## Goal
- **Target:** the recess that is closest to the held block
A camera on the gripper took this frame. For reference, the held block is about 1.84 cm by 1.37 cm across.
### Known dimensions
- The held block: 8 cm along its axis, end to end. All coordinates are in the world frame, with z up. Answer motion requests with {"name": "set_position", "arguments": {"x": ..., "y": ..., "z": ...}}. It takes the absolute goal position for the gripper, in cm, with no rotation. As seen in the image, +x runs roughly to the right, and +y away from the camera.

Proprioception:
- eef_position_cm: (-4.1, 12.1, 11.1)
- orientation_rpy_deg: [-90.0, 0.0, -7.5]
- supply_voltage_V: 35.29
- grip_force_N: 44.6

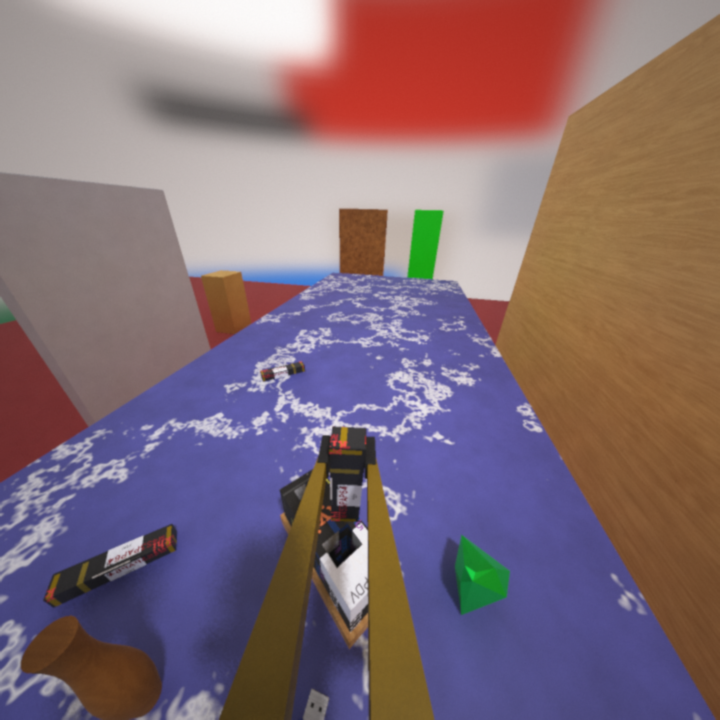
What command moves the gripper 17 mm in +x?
{"name": "set_position", "arguments": {"x": -2.4, "y": 12.1, "z": 11.1}}
